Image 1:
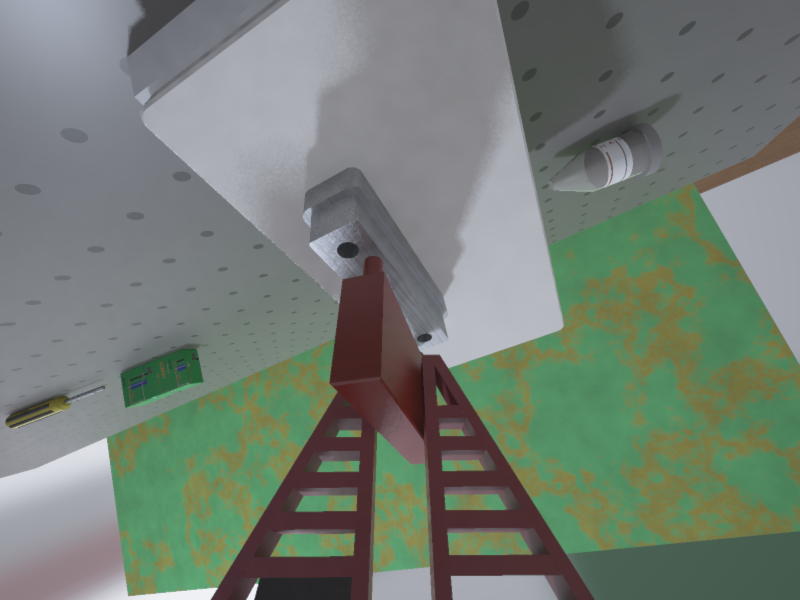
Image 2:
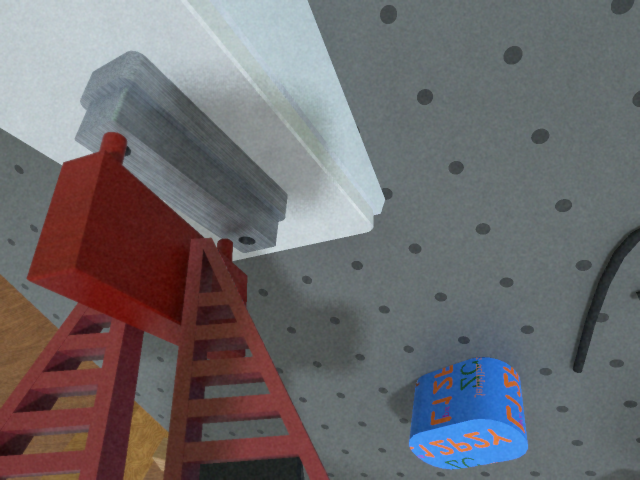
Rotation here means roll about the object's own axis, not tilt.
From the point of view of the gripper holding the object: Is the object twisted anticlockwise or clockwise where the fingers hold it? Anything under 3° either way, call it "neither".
anticlockwise
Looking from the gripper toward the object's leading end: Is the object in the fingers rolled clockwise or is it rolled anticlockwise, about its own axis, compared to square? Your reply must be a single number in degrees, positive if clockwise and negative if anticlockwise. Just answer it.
-15
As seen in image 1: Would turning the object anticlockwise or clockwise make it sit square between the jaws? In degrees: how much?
15° clockwise
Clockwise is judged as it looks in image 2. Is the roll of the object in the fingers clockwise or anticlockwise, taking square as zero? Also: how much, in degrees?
15° anticlockwise
